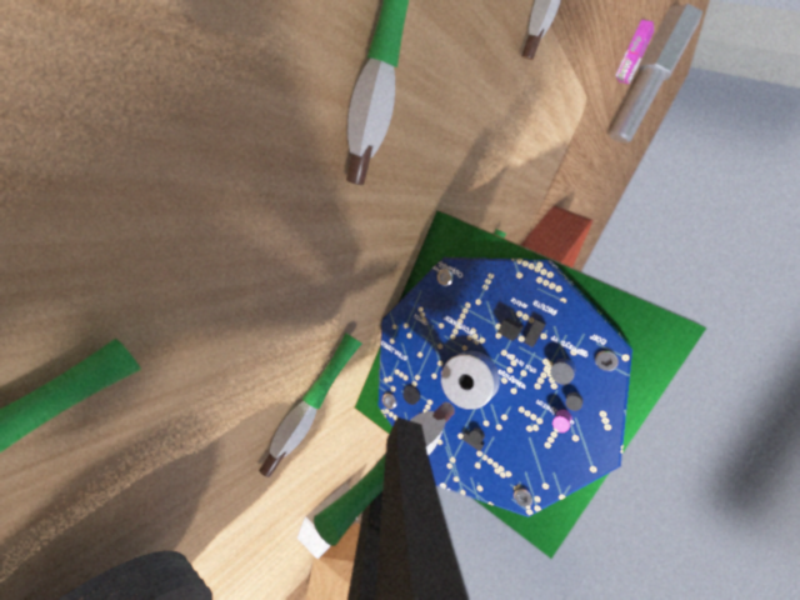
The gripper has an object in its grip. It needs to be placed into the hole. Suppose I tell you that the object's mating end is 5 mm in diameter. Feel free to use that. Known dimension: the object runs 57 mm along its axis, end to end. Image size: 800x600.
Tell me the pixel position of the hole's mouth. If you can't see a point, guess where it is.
[466, 382]
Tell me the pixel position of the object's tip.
[448, 408]
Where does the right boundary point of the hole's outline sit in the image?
[473, 383]
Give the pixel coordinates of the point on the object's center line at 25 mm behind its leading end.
[406, 449]
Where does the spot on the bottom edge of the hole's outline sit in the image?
[466, 389]
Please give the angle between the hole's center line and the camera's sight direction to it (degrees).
25
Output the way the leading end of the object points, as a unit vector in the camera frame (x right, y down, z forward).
[0.56, -0.24, 0.79]
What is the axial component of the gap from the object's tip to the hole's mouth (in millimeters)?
12.5
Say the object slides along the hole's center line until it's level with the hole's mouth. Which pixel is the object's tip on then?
[461, 398]
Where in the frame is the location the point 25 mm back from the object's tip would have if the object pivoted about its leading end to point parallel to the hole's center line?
[413, 436]
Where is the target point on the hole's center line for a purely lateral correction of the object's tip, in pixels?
[453, 391]
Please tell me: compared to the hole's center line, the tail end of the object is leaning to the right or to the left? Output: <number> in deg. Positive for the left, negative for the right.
6
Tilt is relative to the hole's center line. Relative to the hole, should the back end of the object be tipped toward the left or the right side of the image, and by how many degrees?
Toward the right side, 6 degrees
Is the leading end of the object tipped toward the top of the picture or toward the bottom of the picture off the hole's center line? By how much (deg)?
11 degrees up
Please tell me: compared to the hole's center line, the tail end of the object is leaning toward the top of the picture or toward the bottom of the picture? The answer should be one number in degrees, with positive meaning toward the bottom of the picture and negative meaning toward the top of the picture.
11
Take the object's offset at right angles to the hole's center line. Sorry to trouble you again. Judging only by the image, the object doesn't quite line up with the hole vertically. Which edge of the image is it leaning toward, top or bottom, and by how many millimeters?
Bottom, 6.1 mm
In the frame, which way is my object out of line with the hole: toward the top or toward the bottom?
bottom
